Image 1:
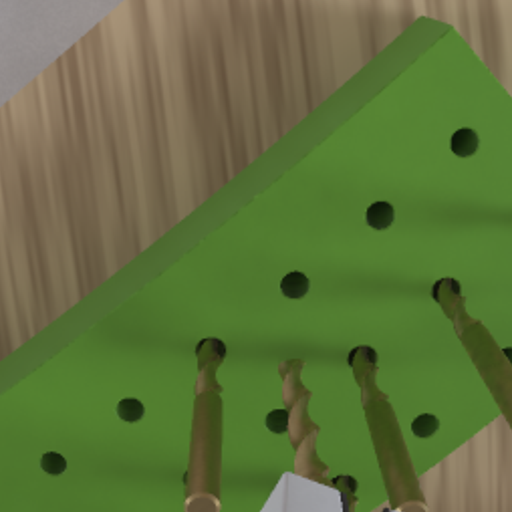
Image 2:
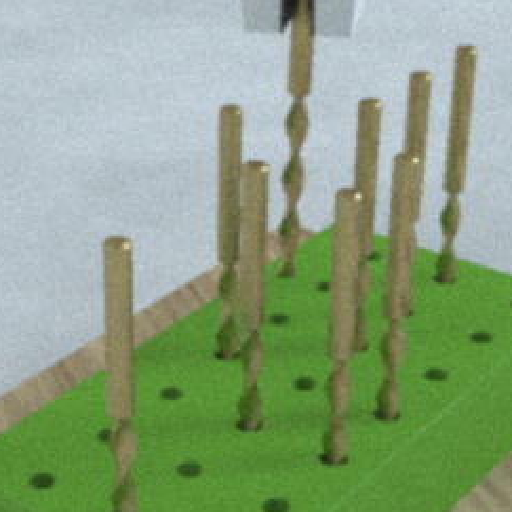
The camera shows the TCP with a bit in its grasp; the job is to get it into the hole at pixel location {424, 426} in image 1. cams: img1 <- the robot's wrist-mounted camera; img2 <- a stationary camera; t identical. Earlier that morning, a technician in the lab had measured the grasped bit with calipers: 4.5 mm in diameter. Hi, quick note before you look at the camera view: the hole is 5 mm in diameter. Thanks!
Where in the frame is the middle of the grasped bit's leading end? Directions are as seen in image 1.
(291, 364)

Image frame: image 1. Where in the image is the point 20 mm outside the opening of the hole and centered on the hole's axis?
(446, 480)

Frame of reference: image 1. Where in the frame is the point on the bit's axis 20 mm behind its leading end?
(302, 422)

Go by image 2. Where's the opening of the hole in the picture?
(435, 374)

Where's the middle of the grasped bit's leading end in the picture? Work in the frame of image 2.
(286, 276)

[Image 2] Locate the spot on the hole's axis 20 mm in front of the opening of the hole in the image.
(443, 284)

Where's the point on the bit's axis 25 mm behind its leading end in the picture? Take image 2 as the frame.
(294, 160)

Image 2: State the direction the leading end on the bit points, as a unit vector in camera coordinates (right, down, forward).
[-0.03, 0.86, 0.52]

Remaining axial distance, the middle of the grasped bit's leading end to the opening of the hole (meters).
0.0145 m

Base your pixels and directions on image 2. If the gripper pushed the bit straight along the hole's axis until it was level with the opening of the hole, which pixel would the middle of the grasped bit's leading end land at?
(284, 339)

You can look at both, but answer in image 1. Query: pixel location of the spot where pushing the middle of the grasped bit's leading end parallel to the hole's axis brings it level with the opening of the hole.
(286, 331)

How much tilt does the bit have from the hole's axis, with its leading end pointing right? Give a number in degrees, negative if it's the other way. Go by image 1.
-1.0

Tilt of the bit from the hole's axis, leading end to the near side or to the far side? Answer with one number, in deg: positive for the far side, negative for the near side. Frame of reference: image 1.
-1.0

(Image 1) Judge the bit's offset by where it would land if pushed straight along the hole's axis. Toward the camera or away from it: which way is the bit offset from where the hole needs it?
Toward

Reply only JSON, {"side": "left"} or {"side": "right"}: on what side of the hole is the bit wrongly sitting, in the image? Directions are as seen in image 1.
{"side": "left"}

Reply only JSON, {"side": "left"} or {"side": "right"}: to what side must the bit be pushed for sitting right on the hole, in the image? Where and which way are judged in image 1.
{"side": "right"}

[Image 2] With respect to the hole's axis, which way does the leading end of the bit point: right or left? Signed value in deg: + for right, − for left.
-1.4

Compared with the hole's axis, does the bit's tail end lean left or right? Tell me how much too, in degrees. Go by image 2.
1.4° right
